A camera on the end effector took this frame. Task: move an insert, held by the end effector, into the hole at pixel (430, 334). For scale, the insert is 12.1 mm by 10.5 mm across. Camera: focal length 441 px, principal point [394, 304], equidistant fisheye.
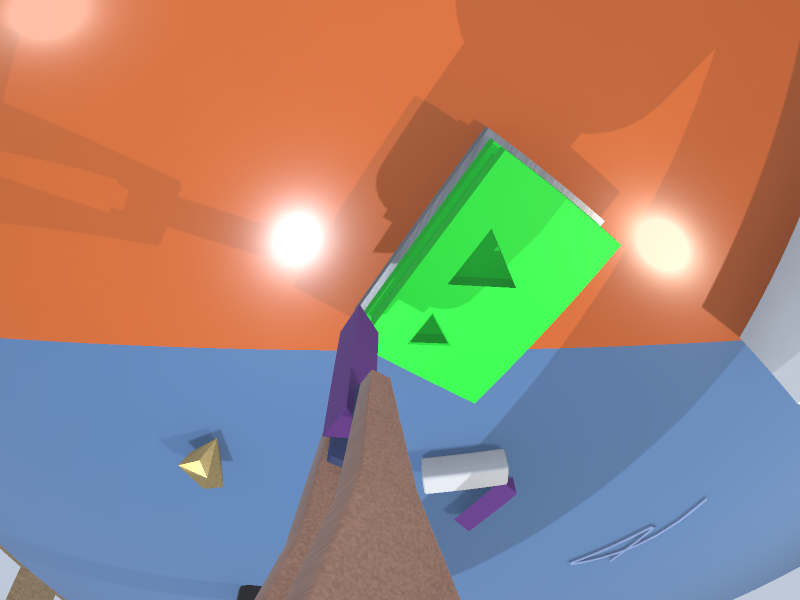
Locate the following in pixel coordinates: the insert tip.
[359, 322]
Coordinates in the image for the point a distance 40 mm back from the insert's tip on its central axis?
[348, 414]
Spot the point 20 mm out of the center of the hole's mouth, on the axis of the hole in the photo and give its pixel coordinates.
[434, 372]
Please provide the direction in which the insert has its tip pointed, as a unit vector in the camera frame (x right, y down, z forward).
[0.00, -0.51, 0.86]
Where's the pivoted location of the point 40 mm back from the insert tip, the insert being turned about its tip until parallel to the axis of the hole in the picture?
[348, 414]
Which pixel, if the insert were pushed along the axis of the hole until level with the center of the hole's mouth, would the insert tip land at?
[360, 311]
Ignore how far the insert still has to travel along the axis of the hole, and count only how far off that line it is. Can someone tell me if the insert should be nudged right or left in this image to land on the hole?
It should be nudged right.
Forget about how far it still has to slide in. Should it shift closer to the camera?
No
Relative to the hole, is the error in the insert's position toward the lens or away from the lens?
Toward the lens
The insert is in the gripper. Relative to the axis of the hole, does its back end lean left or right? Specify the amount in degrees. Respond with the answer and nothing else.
0 degrees
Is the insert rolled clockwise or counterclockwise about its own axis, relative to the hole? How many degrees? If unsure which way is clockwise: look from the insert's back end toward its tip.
Counterclockwise, 1 degree
